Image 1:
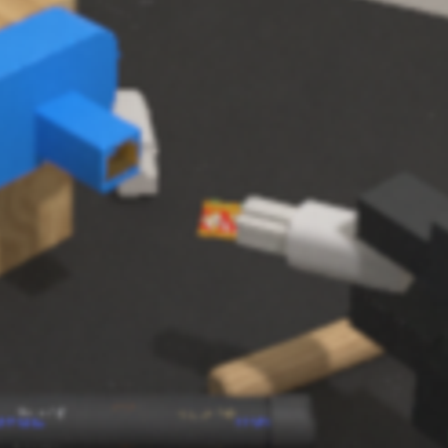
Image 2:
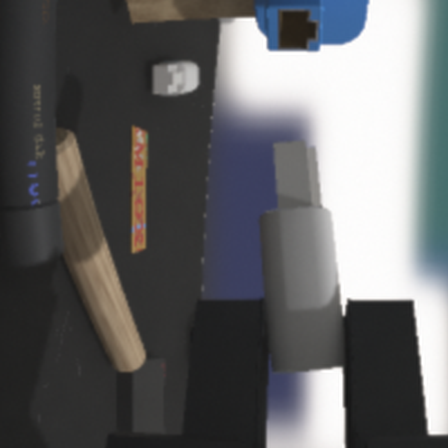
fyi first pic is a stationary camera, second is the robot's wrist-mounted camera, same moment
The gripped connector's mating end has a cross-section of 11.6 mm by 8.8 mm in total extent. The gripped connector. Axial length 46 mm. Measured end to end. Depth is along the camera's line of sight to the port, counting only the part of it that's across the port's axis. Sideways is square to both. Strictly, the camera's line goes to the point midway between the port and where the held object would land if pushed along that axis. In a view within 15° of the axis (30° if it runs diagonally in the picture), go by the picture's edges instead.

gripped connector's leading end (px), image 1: (245, 220)
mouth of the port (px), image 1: (122, 161)
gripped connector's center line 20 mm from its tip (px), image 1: (315, 237)
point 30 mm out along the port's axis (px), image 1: (203, 207)
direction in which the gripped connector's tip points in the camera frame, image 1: [-0.88, -0.17, 0.44]
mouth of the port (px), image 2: (293, 30)
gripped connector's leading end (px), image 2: (290, 153)
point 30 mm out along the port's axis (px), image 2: (291, 105)
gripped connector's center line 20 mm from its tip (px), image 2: (297, 242)
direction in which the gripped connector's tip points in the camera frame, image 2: [-0.09, -0.97, 0.22]
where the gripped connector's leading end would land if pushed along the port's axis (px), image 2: (293, 41)
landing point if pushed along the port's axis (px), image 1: (132, 156)

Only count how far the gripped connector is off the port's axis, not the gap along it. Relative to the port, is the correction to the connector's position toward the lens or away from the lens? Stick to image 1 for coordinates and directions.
Toward the lens

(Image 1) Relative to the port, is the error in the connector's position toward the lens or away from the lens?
Away from the lens

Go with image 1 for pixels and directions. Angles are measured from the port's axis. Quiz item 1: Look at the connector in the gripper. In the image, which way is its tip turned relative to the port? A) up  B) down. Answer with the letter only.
B

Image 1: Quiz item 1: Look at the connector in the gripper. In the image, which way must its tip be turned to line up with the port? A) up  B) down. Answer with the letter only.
A

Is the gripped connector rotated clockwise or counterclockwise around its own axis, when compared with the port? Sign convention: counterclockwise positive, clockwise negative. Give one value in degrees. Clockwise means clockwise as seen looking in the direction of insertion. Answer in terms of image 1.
1.7

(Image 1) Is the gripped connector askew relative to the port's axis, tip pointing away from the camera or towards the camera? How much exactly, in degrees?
7.3 degrees towards
